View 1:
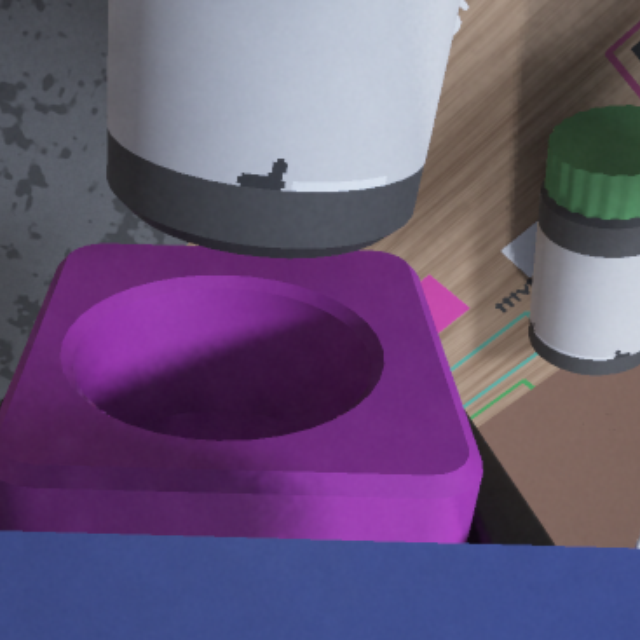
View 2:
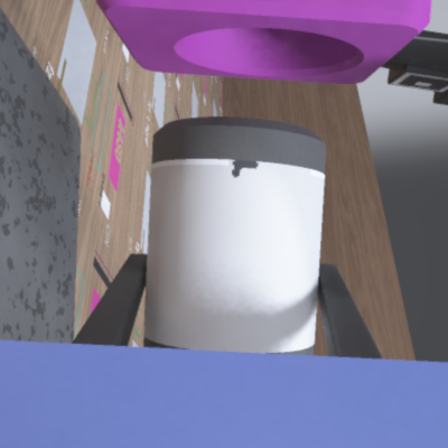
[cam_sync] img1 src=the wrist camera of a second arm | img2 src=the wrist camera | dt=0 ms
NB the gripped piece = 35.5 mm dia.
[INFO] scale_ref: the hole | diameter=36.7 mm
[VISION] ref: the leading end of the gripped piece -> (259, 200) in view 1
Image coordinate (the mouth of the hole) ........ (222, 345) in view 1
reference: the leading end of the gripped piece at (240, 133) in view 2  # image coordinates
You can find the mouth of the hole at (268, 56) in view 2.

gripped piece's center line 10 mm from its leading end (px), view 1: (269, 113)
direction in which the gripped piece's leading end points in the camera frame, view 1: [-0.09, 0.81, 0.58]
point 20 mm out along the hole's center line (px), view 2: (263, 152)
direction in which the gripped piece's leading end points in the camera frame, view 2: [0.06, -1.00, -0.06]
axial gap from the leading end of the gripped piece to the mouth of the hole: 16.7 mm
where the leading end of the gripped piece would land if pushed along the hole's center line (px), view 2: (244, 49)
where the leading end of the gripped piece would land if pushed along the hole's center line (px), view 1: (254, 326)
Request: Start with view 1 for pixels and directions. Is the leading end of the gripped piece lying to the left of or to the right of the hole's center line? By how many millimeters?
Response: right, 3.9 mm
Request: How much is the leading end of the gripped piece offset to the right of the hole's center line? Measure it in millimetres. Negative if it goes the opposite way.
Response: 3.9
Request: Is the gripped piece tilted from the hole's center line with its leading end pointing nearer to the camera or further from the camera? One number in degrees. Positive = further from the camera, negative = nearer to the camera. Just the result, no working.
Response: -0.2
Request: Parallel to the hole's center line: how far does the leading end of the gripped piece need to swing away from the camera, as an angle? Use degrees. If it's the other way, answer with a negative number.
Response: 0.2
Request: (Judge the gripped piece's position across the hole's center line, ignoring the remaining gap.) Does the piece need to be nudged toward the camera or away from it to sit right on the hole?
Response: Toward it
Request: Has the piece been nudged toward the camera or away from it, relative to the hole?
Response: Away from it
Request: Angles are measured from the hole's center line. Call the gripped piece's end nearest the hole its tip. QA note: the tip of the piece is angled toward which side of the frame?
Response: Left
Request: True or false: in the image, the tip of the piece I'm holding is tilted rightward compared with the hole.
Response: False
